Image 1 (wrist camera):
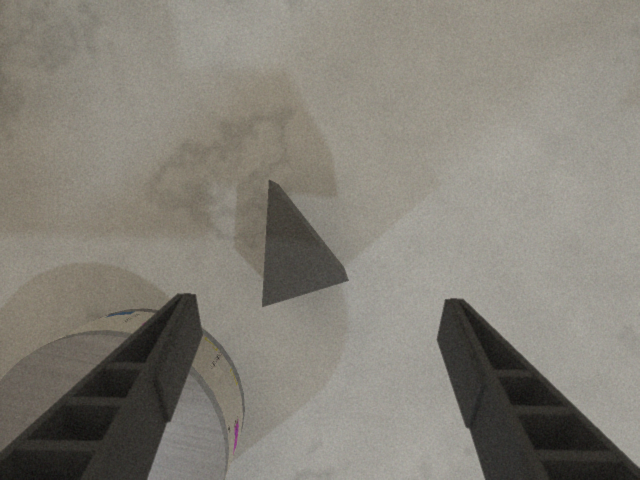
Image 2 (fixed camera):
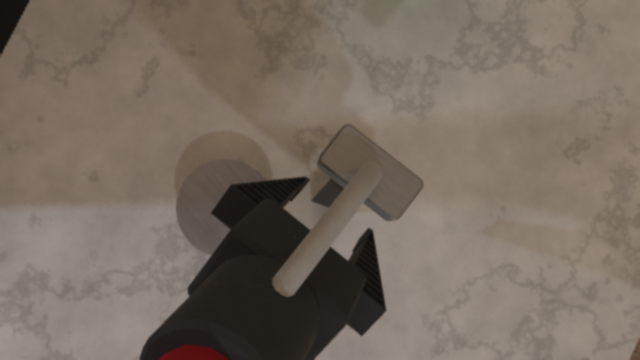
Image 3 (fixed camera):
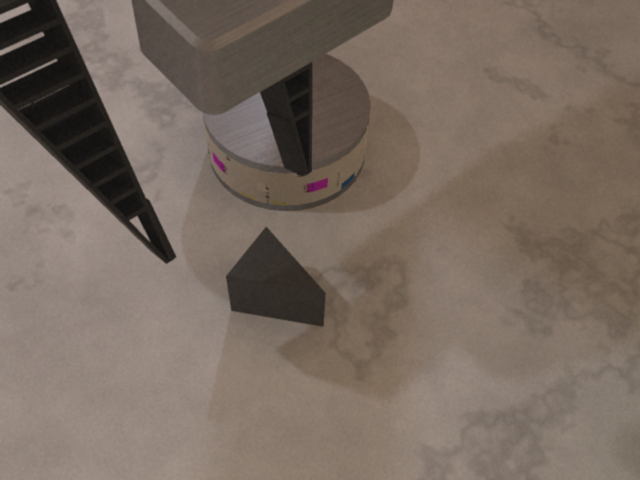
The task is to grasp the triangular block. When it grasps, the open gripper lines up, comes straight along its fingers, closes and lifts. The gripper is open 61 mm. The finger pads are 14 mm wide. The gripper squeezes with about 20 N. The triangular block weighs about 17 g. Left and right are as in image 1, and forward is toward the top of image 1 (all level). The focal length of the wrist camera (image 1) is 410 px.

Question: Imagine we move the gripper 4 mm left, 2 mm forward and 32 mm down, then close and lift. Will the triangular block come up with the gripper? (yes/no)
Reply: no

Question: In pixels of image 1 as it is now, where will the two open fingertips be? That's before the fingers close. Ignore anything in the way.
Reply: (216, 284) and (400, 287)

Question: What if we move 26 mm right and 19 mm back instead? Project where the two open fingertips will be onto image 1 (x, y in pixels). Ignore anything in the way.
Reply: (302, 387) and (539, 392)

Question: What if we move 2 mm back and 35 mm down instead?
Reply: (230, 293) and (410, 296)

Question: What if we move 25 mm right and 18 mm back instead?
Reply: (299, 383) and (536, 388)

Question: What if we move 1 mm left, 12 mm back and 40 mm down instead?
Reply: (230, 318) and (402, 321)

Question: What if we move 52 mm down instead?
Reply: (241, 278) and (401, 281)

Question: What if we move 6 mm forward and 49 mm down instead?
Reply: (238, 264) and (402, 267)
